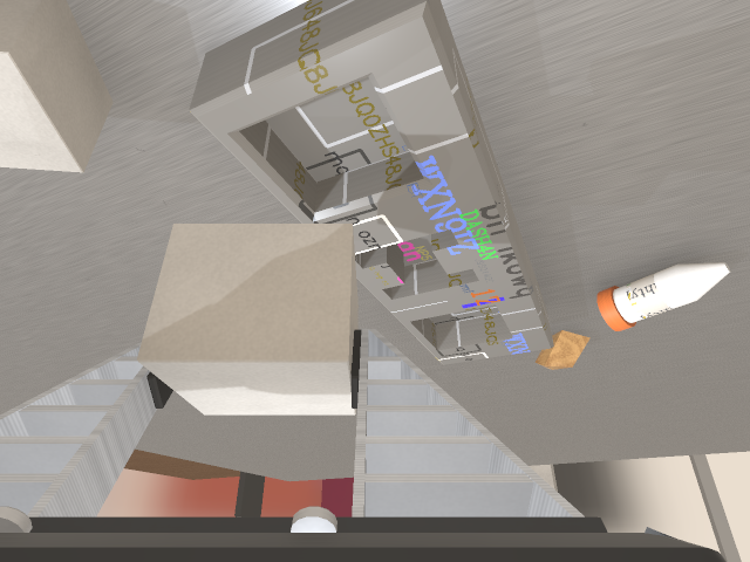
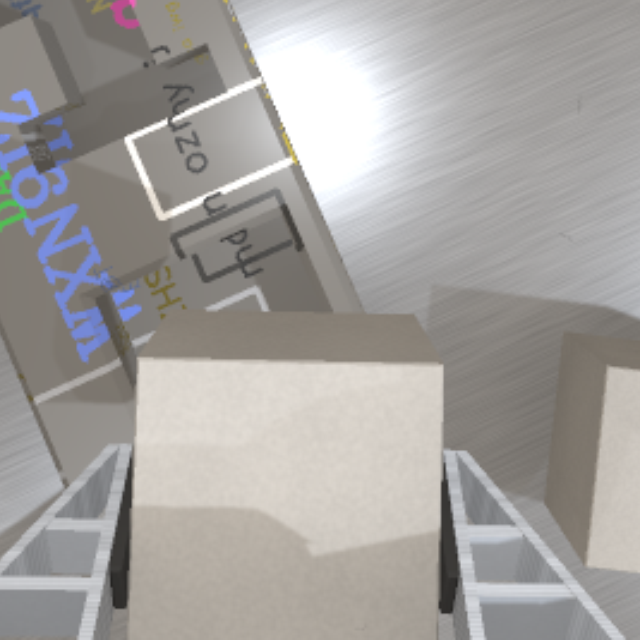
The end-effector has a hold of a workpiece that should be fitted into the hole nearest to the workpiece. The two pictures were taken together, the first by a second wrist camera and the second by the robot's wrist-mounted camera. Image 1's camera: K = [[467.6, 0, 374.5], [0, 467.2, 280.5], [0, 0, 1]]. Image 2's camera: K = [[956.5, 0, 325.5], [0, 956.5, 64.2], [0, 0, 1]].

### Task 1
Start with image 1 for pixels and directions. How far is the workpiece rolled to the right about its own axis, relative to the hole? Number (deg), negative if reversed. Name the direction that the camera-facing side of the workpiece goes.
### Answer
25.3
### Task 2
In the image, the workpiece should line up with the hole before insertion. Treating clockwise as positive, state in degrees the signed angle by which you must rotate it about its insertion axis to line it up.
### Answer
-25.3°
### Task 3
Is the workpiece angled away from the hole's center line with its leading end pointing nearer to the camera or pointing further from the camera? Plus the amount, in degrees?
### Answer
0.0°
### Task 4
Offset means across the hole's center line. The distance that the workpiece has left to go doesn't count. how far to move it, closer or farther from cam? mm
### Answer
farther, 1 mm
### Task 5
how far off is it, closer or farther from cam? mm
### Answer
closer, 1 mm
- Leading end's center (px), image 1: [279, 269]
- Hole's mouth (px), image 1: [336, 161]
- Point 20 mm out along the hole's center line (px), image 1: [333, 214]
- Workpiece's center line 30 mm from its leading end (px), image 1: [264, 388]
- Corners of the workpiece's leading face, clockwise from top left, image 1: [173, 222], [352, 222], [358, 304], [223, 304]
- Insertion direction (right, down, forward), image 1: [0.00, -0.86, 0.50]
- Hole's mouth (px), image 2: [227, 353]
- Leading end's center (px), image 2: [289, 435]
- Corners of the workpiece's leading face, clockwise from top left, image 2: [170, 308], [414, 314], [408, 564], [161, 560]
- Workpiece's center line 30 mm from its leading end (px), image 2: [286, 515]
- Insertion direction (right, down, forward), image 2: [-0.03, 0.06, 1.00]
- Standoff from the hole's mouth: 39 mm
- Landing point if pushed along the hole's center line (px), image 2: [290, 369]
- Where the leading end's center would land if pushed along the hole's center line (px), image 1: [293, 153]
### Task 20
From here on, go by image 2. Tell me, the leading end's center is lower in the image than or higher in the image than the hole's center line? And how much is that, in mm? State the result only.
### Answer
Lower, 3 mm
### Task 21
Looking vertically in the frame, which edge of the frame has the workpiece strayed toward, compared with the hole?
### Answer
The bottom edge
